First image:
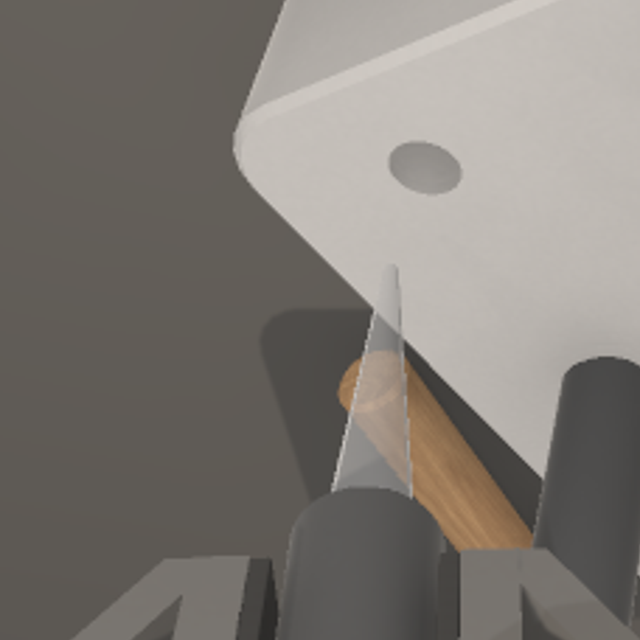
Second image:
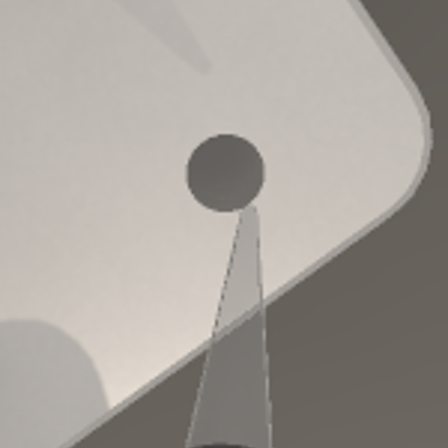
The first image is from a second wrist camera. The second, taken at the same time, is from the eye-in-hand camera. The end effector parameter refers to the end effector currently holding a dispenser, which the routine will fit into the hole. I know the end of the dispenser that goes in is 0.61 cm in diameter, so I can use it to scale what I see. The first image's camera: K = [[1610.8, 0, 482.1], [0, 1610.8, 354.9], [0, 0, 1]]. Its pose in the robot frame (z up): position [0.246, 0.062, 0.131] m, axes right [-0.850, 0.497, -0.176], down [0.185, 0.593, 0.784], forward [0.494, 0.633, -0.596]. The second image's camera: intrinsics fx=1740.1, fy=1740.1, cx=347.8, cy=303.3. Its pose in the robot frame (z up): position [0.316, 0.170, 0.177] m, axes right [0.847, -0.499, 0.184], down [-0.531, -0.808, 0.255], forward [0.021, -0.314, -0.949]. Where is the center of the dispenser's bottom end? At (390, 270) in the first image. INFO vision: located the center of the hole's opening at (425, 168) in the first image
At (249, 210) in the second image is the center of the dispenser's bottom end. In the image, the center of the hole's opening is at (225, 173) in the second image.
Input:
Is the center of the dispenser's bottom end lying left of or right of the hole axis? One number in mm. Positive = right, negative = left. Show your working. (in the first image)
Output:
Tip at (390, 270), hole at (425, 168)
Gap along the axis ≈ 12.4 mm
Pushed straight in, it lands at (420, 163)
Its miss has a component of 5.5 px left
Scale that way ≈ 11.46 px/mm
Offset = 5.5 / 11.46 = 0.5 mm
=> -0.5
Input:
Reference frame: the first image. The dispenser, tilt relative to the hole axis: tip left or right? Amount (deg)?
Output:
Left, 6 degrees
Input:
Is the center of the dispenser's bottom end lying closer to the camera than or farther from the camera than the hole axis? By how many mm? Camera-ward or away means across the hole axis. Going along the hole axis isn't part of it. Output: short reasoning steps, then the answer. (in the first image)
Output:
The first image: tip at (390, 270), hole at (425, 168)
The second image: tip at (249, 210), hole at (225, 173)
Let g be the gap along the axis, d the offset away from the first image's camera, and s the offset to the right in the first image
s ≈ -0.5 mm
In the first image it looks 8.8 mm out along the axis: 0.74 g + 0.68 d = 8.8
In the second image it looks 3.4 mm out along the axis: 0.22 g - 0.71 d - 0.67 s = 3.4
Solving: g = 12.3 mm, d = -0.5 mm
=> Closer, 0.5 mm
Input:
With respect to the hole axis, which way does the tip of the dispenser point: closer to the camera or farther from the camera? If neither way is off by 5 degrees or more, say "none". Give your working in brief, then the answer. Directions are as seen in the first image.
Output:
If it were straight, the dispenser would be seen about 51° from end-on
It's seen about 31° from end-on
Its rear end leans 51 - 31 = 20° closer to the camera, so its tip points farther from the camera
=> Farther
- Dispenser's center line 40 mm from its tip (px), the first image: (363, 601)
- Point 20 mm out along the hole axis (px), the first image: (375, 346)
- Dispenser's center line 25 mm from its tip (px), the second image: (232, 409)
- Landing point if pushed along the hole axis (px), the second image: (230, 180)
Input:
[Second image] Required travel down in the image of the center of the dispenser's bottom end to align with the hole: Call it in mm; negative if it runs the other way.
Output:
-0.6
